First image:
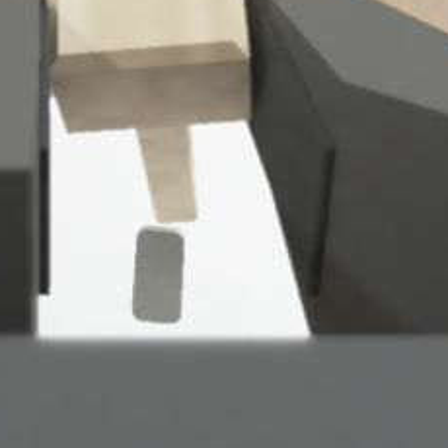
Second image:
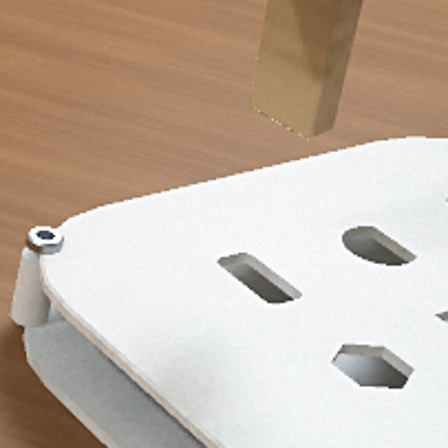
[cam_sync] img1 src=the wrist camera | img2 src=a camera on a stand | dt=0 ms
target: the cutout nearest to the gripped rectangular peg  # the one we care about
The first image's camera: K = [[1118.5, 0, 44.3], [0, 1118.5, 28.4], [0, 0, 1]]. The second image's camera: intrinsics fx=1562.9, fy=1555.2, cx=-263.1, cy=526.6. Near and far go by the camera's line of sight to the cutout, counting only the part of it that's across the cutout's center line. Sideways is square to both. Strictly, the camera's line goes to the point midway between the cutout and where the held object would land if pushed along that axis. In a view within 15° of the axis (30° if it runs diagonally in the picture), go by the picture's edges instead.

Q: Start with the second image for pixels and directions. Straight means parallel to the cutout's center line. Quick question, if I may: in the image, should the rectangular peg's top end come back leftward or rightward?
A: It should come back 5° rightward.

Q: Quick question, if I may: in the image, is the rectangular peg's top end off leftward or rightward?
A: It is off 5° leftward.

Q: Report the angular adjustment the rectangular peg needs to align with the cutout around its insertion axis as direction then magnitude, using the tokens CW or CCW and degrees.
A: CW 6

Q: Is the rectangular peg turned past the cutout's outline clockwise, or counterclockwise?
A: counterclockwise

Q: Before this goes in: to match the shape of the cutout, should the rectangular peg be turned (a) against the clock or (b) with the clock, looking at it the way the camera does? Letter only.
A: b

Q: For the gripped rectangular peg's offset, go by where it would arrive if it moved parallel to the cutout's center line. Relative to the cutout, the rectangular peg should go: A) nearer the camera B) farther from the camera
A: A

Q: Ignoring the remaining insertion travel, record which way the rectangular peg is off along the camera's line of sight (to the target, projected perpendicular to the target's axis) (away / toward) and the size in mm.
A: Away, 2 mm

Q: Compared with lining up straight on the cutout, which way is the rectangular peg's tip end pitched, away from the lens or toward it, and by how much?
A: Away from the lens, 6°

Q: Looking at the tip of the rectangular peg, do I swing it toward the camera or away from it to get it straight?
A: Toward

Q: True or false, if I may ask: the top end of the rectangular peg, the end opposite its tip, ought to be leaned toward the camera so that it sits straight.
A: False

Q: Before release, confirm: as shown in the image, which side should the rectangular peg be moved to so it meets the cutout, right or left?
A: Right

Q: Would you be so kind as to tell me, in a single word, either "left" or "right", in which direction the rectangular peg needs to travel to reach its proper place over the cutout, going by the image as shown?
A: right

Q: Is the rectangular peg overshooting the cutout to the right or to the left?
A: left
